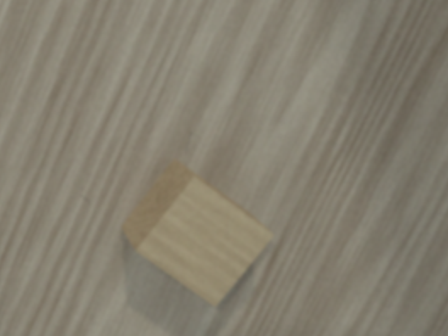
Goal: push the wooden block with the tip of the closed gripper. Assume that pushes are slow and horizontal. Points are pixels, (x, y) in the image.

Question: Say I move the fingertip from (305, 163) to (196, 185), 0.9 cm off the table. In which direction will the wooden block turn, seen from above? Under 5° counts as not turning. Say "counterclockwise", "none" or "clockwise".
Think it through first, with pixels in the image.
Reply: In the image, it goes mostly left.
The center of mass is at (194, 230). Projected to the push's height, it's at (190, 226).
The push's line passes above the center of mass.
Pushing left, above the center of mass, turns it counterclockwise.
Answer: counterclockwise
